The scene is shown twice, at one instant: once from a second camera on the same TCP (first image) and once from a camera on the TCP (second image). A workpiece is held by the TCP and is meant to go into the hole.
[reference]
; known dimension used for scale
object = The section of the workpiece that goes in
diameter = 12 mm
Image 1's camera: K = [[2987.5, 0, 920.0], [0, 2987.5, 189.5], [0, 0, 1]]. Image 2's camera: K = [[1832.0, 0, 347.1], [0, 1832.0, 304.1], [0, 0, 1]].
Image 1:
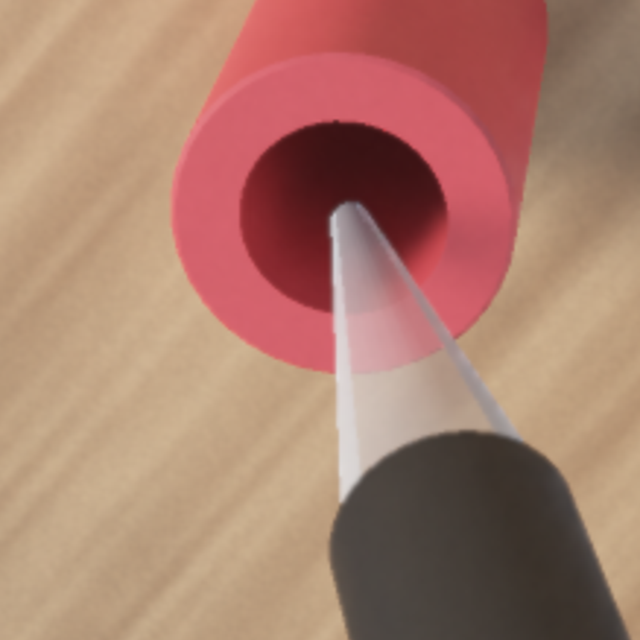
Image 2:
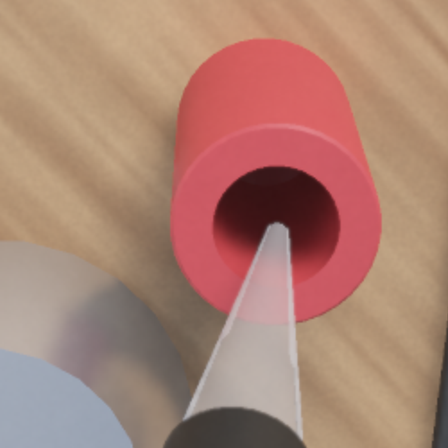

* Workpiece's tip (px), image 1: (350,219)
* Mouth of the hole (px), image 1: (344,218)
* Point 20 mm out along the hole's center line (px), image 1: (307,333)
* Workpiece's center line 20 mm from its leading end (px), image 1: (395,358)
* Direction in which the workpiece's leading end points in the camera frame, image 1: [-0.30, -0.41, 0.86]
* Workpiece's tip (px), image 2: (277,232)
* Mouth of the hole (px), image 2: (276,227)
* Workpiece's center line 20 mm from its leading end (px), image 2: (259,335)
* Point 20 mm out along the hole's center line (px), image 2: (283,288)
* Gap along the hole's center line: 0.5 mm
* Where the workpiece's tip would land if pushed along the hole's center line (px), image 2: (277,231)
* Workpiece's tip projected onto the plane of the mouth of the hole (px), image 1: (350,216)
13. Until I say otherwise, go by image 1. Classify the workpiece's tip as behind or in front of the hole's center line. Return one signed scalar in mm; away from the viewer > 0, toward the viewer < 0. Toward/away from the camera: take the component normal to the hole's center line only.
-0.3
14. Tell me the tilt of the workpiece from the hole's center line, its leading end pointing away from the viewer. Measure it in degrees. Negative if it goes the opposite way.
-1
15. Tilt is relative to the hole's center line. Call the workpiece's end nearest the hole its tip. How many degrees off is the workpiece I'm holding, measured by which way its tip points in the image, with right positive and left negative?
-15°
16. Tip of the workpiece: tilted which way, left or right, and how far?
15° to the left
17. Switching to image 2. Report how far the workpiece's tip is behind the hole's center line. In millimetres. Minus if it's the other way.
0.5
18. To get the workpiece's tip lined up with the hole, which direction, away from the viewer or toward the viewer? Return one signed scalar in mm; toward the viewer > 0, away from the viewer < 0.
0.5
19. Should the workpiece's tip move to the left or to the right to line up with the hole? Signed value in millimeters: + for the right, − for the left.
0.0
